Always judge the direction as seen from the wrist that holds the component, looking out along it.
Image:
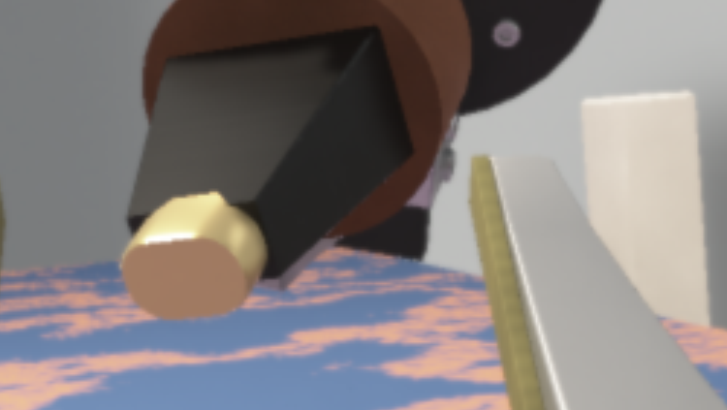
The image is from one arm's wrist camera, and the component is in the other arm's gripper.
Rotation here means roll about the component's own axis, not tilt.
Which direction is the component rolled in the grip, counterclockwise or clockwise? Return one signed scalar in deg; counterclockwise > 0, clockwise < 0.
-18.5
